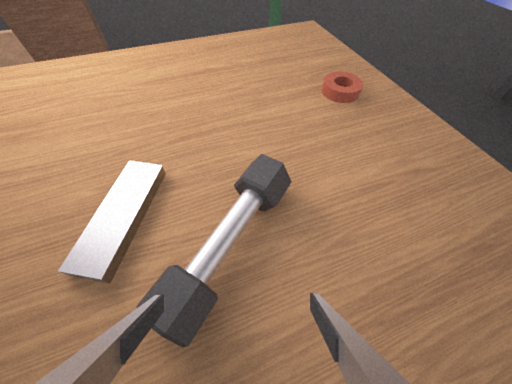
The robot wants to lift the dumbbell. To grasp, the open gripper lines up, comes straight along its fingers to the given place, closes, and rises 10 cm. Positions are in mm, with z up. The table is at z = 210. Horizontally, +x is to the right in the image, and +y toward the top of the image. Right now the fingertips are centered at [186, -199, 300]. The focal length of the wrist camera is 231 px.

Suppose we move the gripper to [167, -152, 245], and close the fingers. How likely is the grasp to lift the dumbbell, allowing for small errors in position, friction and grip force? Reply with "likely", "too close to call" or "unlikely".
unlikely

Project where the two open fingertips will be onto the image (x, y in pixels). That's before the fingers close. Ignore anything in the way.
[174, 255] and [268, 254]

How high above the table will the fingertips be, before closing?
35 mm

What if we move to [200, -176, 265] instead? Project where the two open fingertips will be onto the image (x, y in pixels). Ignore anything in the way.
[205, 278] and [316, 277]

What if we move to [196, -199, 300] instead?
[181, 302] and [327, 301]

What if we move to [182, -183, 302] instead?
[162, 272] and [300, 271]

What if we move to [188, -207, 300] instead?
[165, 318] and [316, 317]

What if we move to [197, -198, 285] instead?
[190, 305] and [323, 304]

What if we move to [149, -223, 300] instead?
[80, 355] and [244, 353]

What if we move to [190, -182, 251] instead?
[193, 290] and [299, 289]
